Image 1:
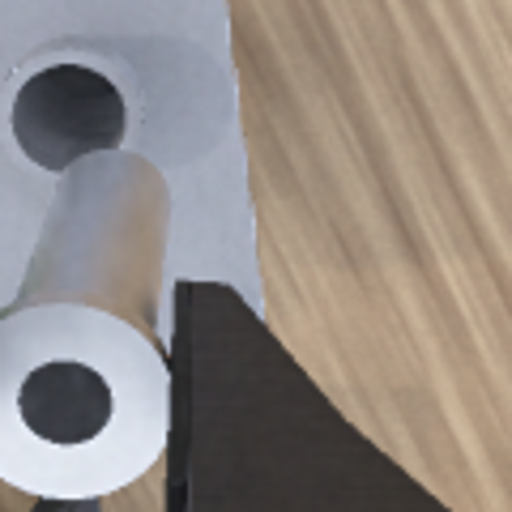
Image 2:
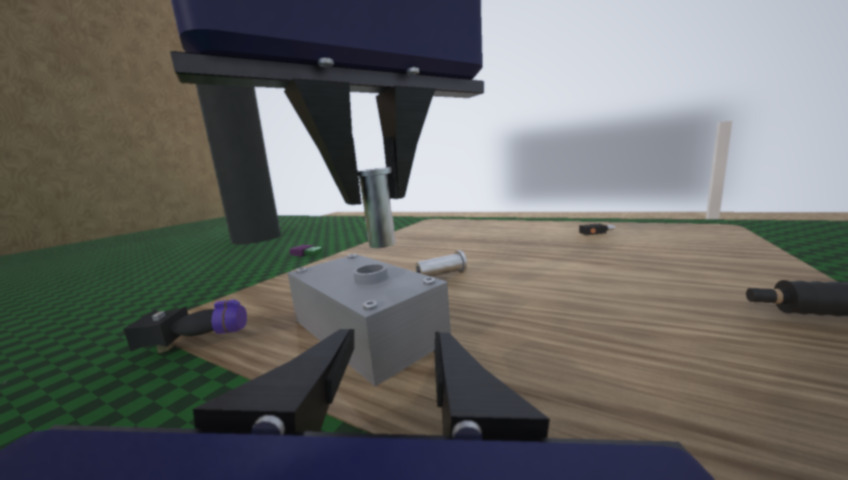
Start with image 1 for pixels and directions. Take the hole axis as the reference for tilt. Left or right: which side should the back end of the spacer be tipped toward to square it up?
Right
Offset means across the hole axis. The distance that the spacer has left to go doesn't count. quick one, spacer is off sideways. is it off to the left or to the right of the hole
to the right
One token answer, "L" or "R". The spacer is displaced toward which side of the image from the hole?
R
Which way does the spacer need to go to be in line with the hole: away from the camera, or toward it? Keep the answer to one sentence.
It needs to go toward the camera.
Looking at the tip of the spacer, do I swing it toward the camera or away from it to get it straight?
Away
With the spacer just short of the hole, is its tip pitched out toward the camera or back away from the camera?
Out toward the camera
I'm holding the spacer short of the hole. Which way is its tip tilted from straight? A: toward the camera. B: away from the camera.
A
